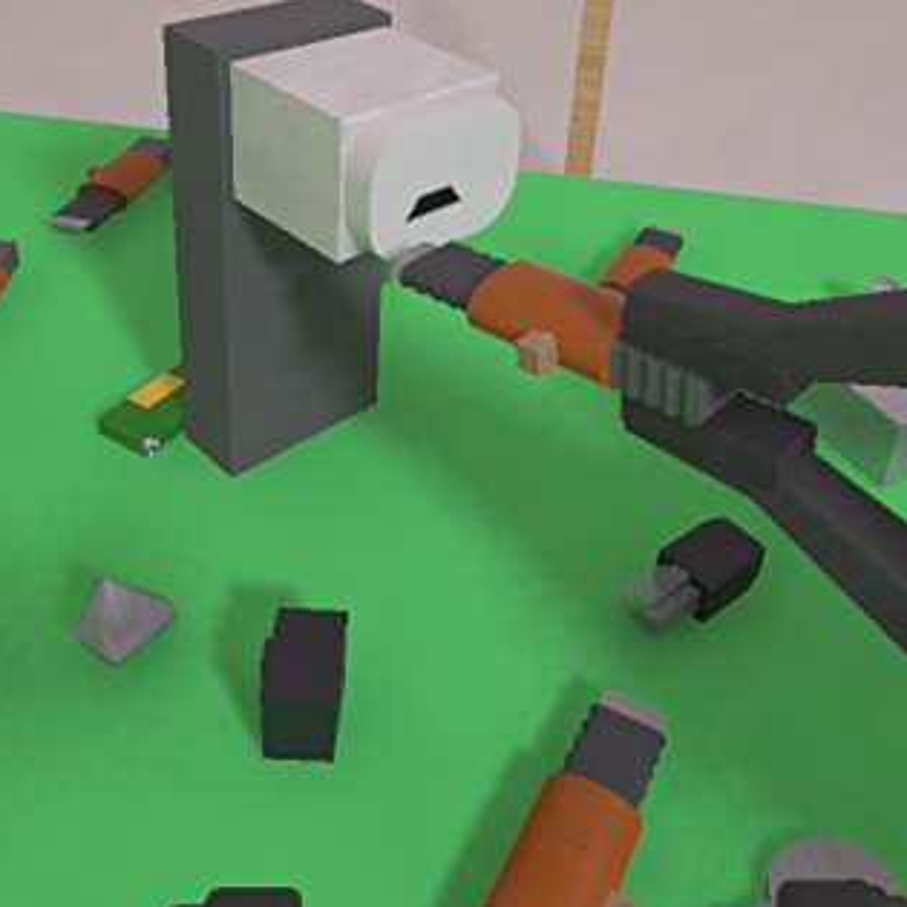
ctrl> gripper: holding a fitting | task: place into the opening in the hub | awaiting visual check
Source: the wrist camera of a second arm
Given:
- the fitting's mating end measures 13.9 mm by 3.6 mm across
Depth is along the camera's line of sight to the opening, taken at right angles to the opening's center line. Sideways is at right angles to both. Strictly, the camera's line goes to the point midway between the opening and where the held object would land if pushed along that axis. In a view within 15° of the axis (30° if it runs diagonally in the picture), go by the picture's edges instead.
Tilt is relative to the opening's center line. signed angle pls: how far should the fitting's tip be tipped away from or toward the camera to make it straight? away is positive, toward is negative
-2.5°
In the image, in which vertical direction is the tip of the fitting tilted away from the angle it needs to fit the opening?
Down
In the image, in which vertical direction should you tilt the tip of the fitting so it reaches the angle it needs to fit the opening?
Up
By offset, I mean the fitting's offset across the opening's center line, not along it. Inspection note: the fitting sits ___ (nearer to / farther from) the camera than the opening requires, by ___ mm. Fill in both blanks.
Nearer to, 7.3 mm
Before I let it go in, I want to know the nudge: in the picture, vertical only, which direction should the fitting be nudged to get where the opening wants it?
Up
